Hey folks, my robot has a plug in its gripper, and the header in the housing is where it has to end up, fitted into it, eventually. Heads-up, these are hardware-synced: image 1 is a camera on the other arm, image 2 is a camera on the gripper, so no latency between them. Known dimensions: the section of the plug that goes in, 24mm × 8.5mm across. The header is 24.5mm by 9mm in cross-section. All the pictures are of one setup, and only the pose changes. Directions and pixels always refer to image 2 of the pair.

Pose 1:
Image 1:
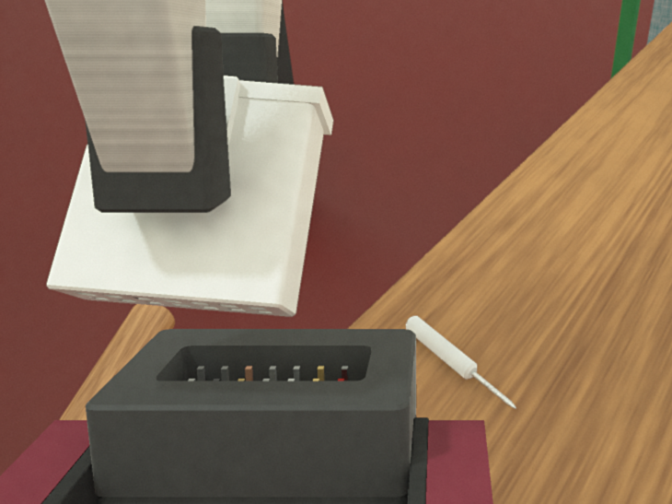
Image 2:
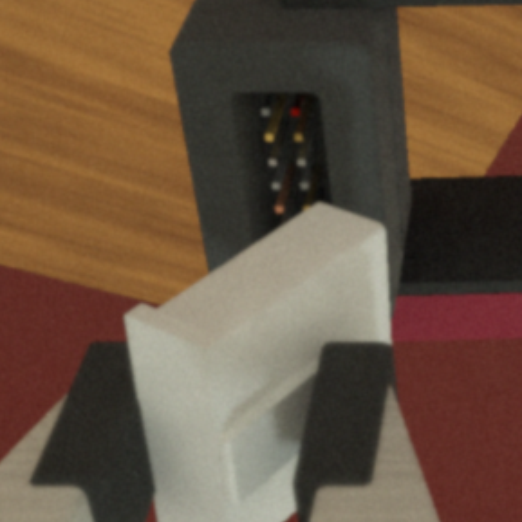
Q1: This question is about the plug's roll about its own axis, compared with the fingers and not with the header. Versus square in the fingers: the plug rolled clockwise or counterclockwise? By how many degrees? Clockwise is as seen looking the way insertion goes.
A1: 1.4 degrees clockwise
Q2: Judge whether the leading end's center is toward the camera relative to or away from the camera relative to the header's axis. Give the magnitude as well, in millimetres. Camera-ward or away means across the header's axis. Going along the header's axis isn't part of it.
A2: 4.6 mm away
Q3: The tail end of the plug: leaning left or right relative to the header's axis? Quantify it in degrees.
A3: 30.6 degrees left
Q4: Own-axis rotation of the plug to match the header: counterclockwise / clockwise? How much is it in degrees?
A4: 0.0 degrees
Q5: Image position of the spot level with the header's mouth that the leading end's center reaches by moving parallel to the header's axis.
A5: (370, 249)

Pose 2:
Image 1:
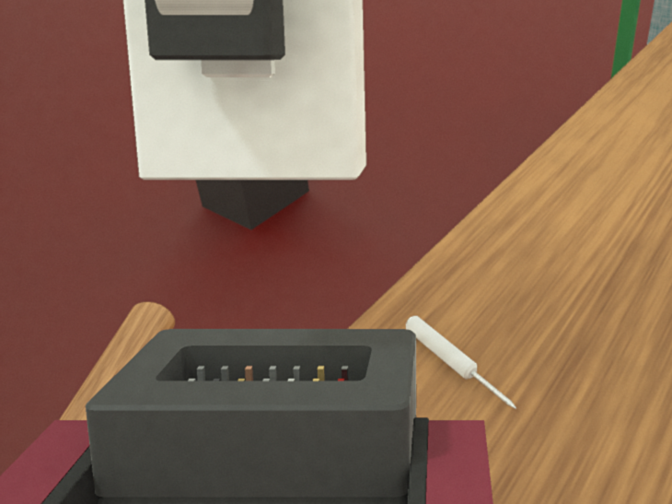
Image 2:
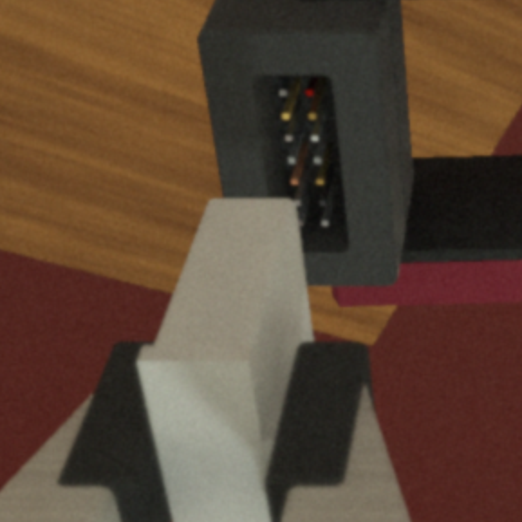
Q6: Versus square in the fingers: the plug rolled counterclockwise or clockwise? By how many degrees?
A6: 0.0 degrees
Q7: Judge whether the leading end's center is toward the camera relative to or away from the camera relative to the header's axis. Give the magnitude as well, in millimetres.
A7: 0.0 mm
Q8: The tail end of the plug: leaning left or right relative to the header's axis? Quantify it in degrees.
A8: 0.0 degrees
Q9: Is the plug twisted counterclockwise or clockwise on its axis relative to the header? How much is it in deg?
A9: 0.0 degrees
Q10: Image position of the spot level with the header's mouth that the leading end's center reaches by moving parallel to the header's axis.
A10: (302, 167)
